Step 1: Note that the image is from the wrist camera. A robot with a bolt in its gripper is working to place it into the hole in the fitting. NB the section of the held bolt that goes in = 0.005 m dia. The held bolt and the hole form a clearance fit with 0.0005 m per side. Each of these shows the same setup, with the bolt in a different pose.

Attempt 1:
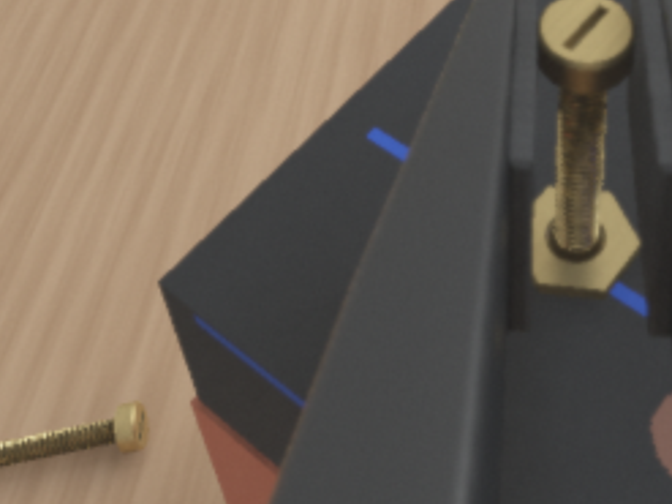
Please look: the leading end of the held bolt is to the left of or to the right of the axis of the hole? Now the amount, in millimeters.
Right, 0.1 mm
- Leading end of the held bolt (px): (576, 234)
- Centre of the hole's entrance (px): (575, 236)
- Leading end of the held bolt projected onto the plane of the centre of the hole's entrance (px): (576, 235)

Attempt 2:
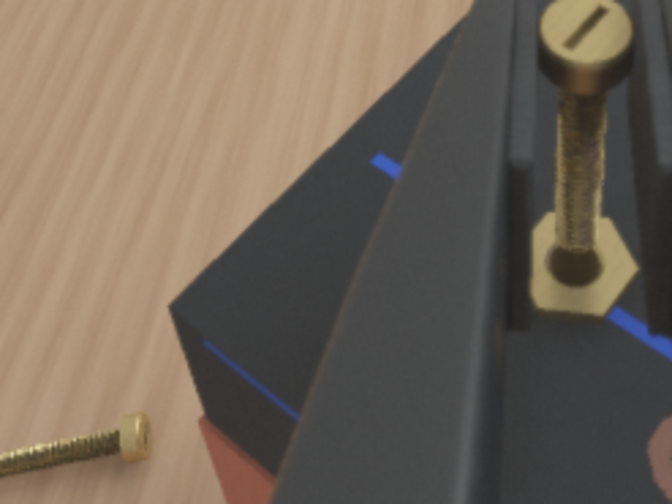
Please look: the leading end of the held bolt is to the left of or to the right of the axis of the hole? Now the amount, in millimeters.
0.0 mm
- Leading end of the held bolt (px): (576, 234)
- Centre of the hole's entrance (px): (574, 261)
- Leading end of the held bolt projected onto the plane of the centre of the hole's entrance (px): (574, 261)

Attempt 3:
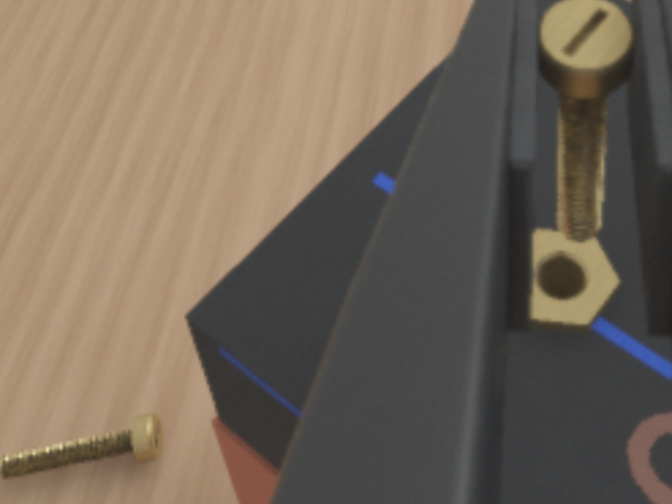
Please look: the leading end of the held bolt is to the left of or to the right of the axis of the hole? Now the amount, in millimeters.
Right, 1.8 mm
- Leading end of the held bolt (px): (578, 223)
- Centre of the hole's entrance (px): (561, 275)
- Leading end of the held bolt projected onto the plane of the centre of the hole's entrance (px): (574, 305)

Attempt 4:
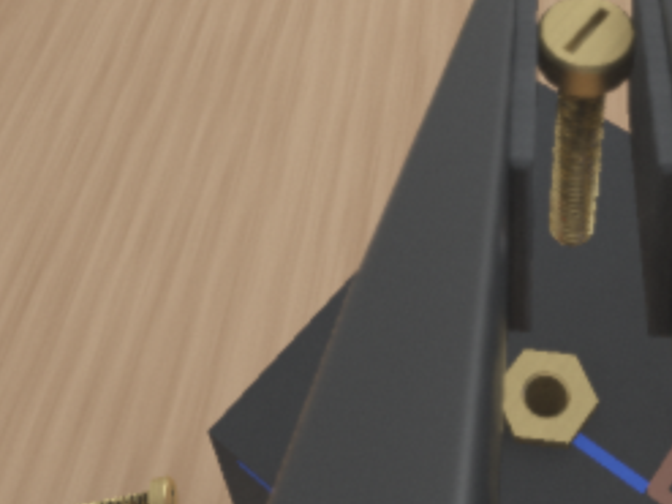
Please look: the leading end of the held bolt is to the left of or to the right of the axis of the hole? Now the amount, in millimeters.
Right, 2.4 mm
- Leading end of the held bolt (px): (571, 227)
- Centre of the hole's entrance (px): (546, 394)
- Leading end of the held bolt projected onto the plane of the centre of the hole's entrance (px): (562, 419)

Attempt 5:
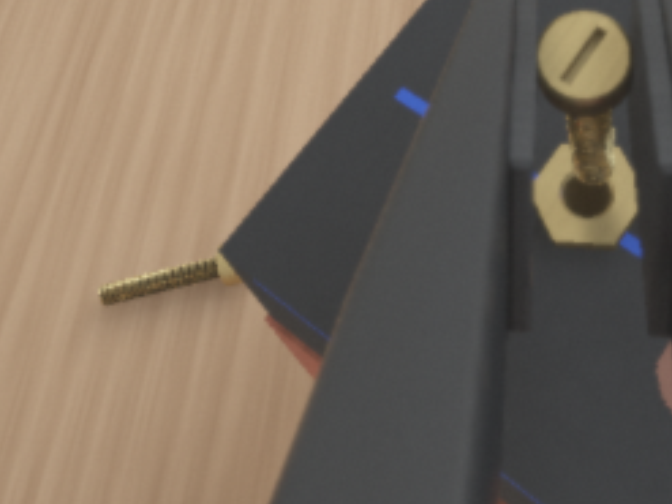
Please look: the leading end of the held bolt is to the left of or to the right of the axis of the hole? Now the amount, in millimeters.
Right, 1.2 mm
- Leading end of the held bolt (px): (593, 165)
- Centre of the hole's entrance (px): (587, 192)
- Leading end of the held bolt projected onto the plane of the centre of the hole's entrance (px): (596, 193)

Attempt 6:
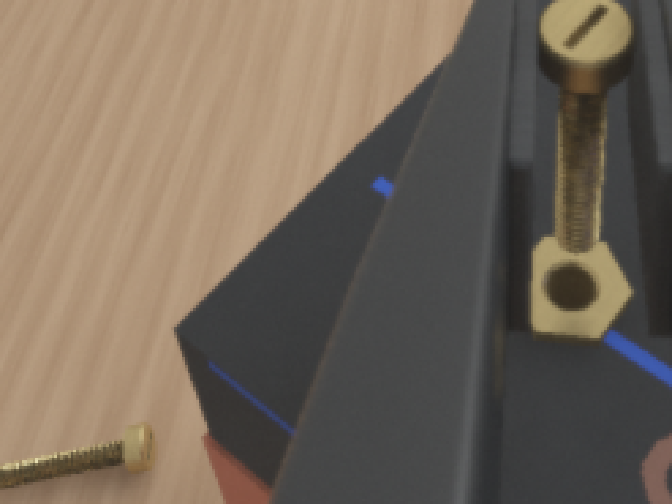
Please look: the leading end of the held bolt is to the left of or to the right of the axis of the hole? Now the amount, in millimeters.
Right, 0.3 mm
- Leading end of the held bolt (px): (576, 236)
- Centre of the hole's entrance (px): (571, 285)
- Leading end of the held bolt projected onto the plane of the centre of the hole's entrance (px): (573, 288)

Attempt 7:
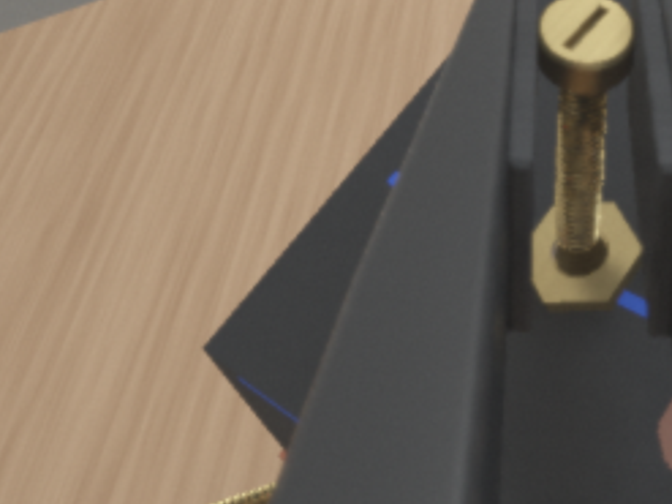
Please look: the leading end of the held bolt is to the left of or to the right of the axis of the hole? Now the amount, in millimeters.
Right, 0.3 mm
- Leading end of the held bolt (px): (576, 234)
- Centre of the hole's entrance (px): (579, 251)
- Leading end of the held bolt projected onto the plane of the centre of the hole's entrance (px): (582, 250)

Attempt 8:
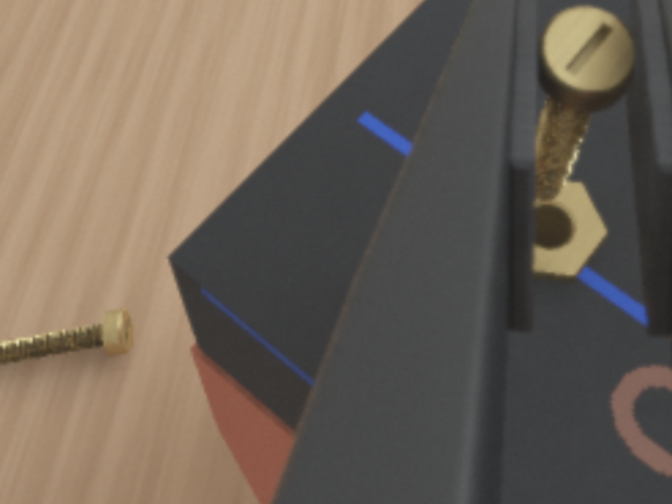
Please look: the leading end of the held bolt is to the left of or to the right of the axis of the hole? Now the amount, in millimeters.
Left, 1.3 mm
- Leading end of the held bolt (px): (543, 181)
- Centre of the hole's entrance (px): (548, 224)
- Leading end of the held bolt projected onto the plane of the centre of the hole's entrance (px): (537, 229)
